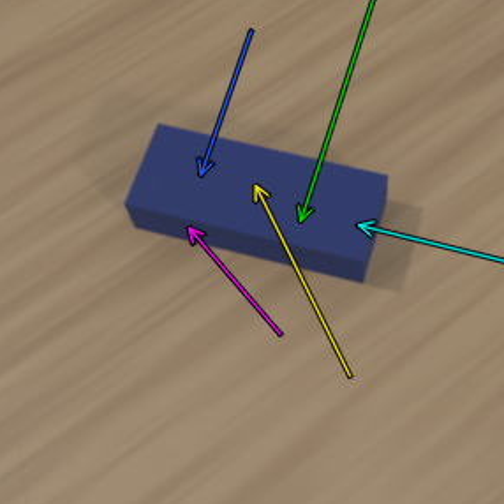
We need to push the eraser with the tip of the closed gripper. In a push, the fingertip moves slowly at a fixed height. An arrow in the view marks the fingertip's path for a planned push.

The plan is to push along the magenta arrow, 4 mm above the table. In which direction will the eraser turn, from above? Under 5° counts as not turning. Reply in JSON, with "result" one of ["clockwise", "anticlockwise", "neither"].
{"result": "clockwise"}
